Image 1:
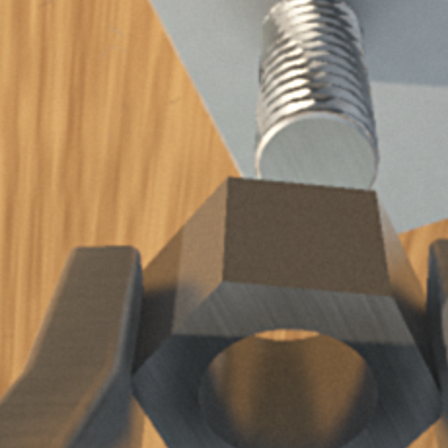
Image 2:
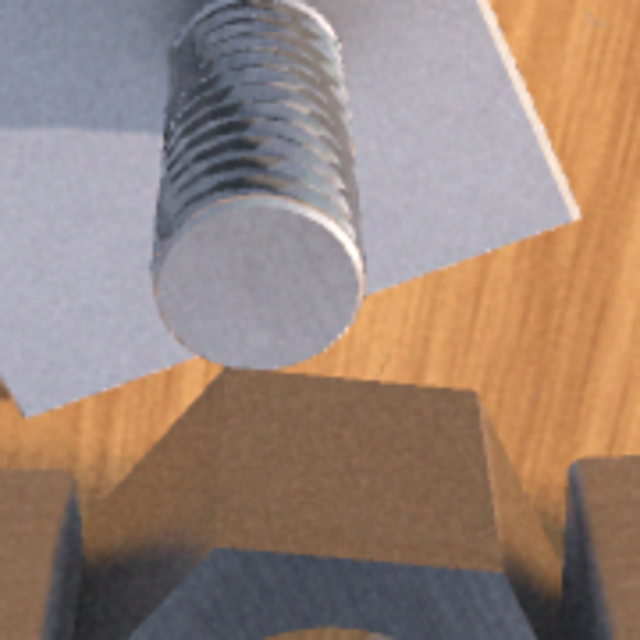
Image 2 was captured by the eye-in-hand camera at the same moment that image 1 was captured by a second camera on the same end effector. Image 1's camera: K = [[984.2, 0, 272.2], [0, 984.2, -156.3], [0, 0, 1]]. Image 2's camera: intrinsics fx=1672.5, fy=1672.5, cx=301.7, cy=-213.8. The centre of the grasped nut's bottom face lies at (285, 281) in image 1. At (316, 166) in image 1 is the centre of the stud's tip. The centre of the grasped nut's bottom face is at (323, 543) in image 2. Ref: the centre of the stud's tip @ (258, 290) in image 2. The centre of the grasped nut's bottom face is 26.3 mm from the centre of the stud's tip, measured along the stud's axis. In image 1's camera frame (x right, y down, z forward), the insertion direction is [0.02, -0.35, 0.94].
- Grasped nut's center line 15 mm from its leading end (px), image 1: (287, 381)
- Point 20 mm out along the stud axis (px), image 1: (320, 262)
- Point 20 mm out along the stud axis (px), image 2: (259, 454)
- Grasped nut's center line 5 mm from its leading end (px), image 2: (324, 596)
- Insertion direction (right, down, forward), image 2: [-0.03, -0.37, 0.93]
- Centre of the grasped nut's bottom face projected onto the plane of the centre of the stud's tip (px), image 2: (311, 314)
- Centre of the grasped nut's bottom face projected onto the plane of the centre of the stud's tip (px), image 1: (286, 151)

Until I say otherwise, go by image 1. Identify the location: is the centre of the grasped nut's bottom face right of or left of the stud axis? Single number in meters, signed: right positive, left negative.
-0.0047

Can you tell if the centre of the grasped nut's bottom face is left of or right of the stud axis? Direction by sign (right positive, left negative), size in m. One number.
-0.0047

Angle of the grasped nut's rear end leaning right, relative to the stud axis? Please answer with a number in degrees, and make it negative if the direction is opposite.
1.3

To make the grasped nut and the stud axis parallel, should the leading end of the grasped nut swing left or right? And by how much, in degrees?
Right, 1.3°

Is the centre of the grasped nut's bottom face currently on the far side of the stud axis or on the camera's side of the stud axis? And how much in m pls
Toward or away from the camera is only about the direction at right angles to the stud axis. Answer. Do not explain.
Camera's side, 0.0030 m

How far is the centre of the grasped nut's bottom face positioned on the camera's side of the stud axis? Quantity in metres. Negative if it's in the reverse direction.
0.0030
